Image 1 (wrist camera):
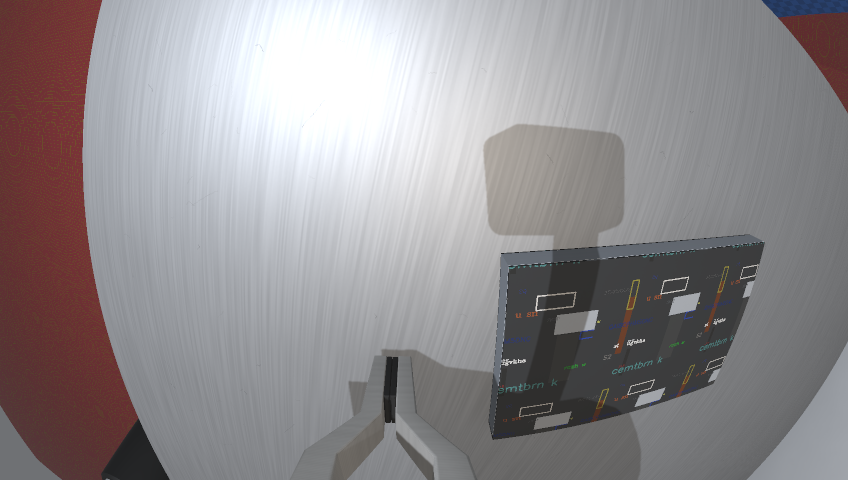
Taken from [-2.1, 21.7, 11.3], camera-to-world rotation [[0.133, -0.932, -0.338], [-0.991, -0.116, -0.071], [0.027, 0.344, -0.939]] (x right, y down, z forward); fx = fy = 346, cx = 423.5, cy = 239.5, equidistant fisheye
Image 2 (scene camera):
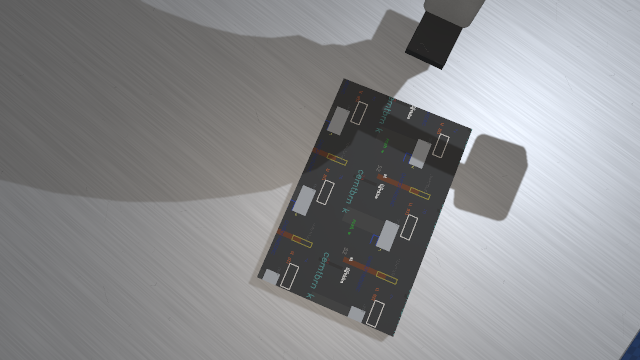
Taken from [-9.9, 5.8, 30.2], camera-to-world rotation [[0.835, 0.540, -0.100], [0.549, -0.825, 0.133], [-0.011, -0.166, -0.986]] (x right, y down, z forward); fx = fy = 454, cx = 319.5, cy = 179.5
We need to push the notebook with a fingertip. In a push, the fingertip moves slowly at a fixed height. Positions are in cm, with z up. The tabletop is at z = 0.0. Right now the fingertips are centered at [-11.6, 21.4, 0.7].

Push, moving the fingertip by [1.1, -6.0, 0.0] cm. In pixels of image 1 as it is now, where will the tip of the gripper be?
[541, 358]

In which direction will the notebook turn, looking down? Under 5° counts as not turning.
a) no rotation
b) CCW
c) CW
a
